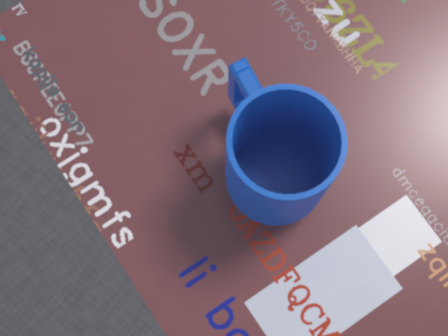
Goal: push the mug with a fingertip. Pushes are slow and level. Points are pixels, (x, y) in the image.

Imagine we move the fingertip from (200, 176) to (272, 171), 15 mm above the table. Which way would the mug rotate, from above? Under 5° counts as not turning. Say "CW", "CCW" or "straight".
CCW
